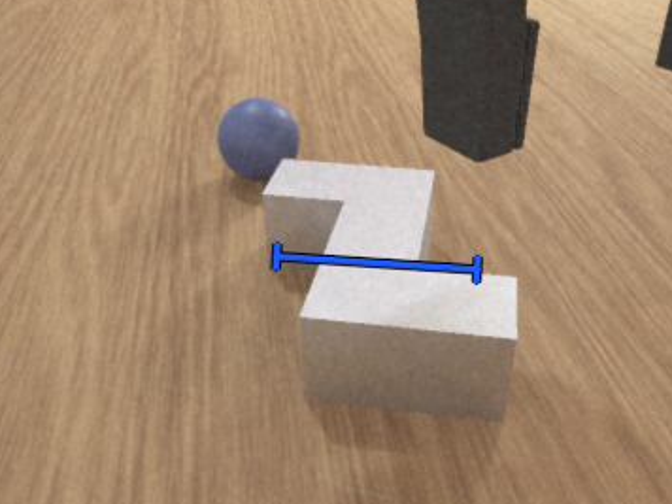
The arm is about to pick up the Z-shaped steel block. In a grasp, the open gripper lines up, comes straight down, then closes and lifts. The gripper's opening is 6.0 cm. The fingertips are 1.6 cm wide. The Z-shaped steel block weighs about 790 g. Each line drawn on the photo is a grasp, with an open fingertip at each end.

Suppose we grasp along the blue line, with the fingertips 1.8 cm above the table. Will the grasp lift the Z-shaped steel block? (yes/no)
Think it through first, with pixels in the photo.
Open fingertips: (276, 256) and (477, 269)
Way in: clear.
The fingers overlap it by 1.0 cm from their tips.
Width at the pads: 2.6 cm
Once gripped, the pads press on it head-on.
Weight: about 790 g
Center of mass: (377, 271), 0.2 cm horizontally from the middle of where it's gripped
The pads can hold that.
Answer: yes
